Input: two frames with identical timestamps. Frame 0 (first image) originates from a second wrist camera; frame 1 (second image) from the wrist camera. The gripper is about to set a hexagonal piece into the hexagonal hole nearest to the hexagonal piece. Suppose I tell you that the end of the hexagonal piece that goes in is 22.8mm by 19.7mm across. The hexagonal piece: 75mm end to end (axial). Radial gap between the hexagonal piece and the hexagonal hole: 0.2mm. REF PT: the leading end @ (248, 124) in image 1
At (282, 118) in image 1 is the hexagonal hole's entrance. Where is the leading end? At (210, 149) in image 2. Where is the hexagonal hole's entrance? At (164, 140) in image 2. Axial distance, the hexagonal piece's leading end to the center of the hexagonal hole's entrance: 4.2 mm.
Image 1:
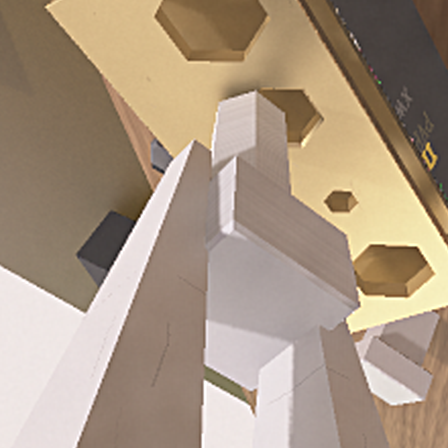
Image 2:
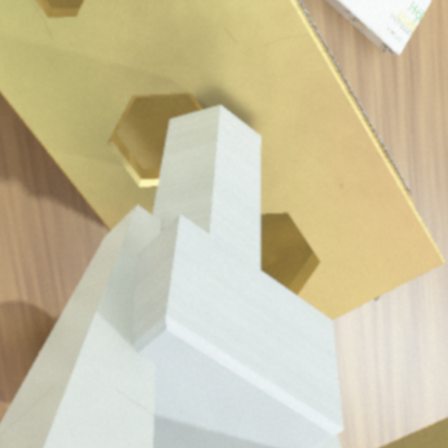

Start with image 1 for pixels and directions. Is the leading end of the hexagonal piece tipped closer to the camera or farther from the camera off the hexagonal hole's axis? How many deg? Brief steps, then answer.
Leading end at (248, 124)
50 mm back along its center line: (245, 232)
If it were straight, that would be at (227, 252)
The difference has a component of 20.4 px closer to the camera
At about 2.99 px/mm, that's 20.4 / 2.99 = 6.8 mm
Its tail end leans asin(6.8 / 50) = 8° that way, so its leading end points farther from the camera
=> Farther, 8°
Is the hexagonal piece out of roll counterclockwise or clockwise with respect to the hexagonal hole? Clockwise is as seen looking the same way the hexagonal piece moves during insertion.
Counterclockwise
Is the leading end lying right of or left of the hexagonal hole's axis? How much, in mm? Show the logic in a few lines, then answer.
Leading end at (248, 124), hexagonal hole at (282, 118)
Gap along the axis ≈ 4.2 mm
Pushed straight in, it lands at (249, 116)
Its miss has a component of 32.7 px left
Scale that way ≈ 3.28 px/mm
Offset = 32.7 / 3.28 = 10.0 mm
=> Left, 10.0 mm
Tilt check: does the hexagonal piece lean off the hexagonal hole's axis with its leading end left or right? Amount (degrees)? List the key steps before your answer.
Leading end at (248, 124)
50 mm back along its center line: (245, 232)
If it were straight, that would be at (227, 252)
The difference has a component of 16.0 px right
At about 4.36 px/mm, that's 16.0 / 4.36 = 3.7 mm
Its tail end leans asin(3.7 / 50) = 4° that way, so its leading end points left
=> Left, 4°
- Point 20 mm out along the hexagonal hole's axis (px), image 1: (278, 161)
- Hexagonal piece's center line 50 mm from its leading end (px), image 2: (194, 312)
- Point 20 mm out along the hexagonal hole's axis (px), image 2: (163, 182)
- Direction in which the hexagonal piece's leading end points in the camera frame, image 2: [0.03, -0.55, 0.84]
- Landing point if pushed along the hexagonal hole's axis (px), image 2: (210, 141)
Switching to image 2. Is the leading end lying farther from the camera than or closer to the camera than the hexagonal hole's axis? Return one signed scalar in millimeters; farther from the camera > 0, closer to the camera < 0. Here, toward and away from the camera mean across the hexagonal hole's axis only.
0.4
